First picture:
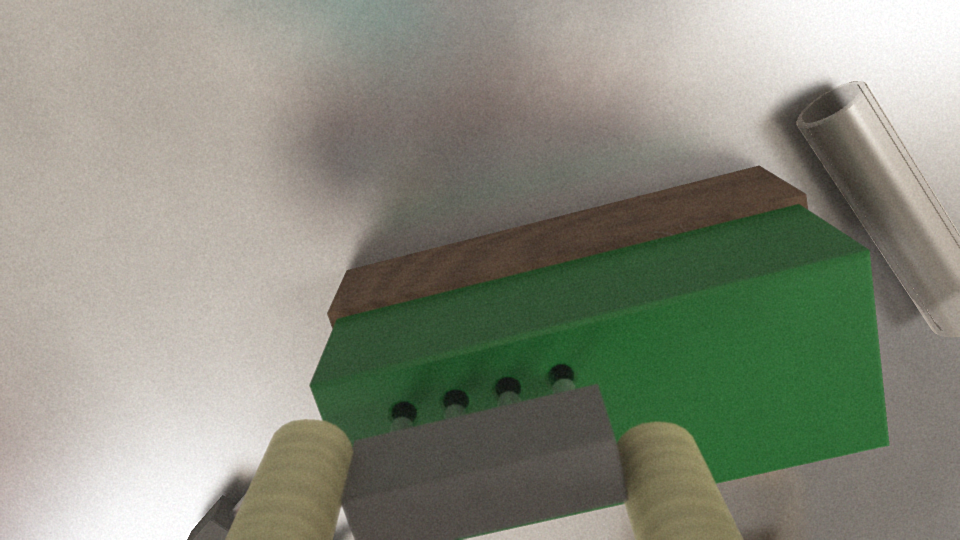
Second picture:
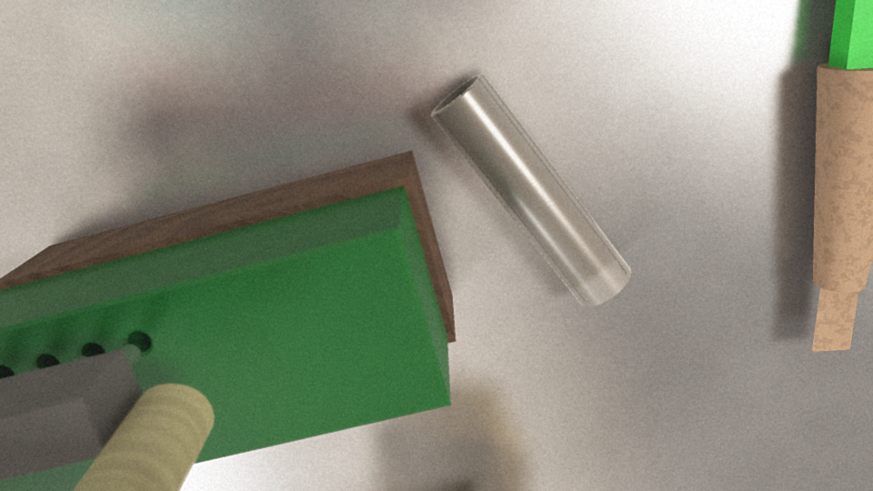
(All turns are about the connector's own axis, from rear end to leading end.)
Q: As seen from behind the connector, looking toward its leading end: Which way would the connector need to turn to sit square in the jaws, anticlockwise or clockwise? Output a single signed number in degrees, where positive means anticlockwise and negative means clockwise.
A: -15.4

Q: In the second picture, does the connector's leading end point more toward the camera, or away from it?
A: Away

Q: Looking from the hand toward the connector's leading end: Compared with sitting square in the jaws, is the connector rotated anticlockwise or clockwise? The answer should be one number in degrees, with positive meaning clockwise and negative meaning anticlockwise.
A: -15.4

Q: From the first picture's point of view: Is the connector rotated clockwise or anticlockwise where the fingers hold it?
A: Anticlockwise
